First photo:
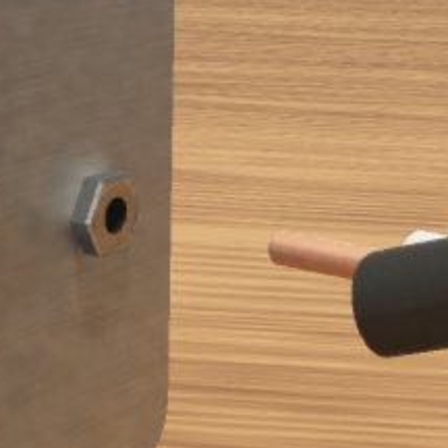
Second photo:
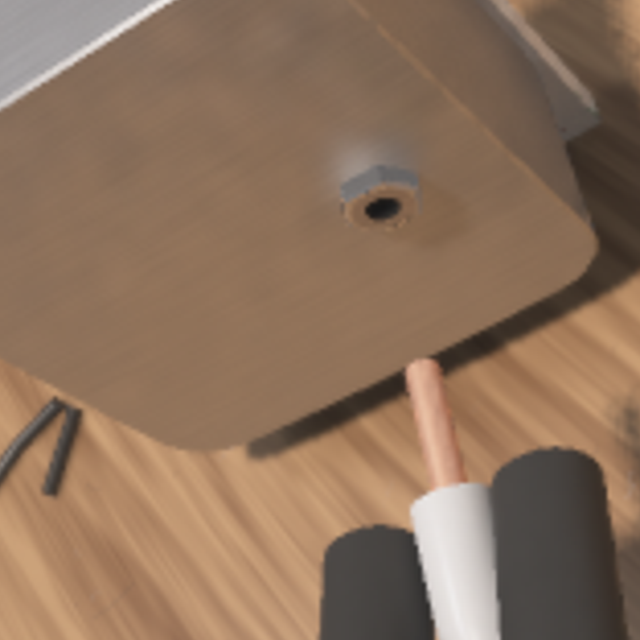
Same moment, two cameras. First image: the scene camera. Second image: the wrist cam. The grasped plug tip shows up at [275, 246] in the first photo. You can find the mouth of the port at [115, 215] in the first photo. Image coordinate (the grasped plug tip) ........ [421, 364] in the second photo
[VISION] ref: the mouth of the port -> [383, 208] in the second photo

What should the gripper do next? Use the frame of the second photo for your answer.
It's lined up and straight, so push it straight in.
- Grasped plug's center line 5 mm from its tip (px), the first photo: [312, 253]
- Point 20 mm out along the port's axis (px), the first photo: [251, 243]
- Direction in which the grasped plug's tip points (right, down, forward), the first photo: [-0.81, -0.24, 0.53]
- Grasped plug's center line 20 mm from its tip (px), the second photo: [457, 520]
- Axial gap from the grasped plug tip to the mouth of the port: 23.0 mm
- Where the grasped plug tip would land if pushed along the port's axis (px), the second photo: [385, 207]
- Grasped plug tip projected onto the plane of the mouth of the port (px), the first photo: [117, 214]
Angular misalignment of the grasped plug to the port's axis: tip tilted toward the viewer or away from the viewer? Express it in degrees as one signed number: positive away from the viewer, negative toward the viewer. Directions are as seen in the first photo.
0
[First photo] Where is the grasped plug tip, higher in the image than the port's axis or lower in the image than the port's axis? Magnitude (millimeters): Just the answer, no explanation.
0.1 mm higher
